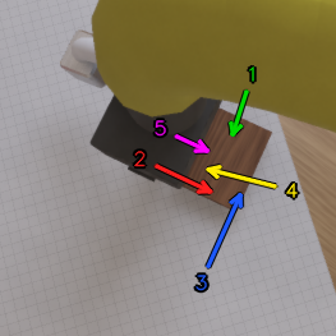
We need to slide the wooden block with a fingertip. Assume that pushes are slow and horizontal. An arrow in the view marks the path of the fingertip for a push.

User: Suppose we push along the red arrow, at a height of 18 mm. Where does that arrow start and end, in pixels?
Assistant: From (156, 166) to (210, 191)

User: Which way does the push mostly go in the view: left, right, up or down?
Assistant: right

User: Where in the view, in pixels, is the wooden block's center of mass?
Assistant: (224, 159)

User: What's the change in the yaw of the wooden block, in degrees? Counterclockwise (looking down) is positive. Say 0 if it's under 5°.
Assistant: 34
